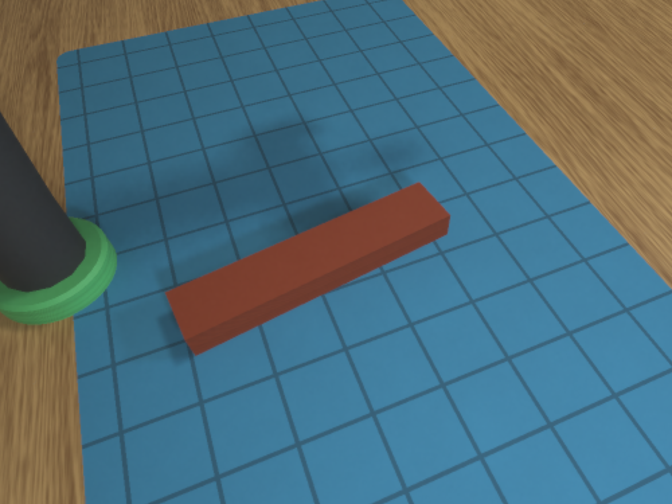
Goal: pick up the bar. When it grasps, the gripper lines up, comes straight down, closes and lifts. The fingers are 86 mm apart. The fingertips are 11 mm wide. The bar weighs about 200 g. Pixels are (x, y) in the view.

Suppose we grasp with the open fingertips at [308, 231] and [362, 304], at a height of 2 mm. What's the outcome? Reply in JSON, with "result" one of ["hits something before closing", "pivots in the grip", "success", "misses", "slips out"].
{"result": "success"}
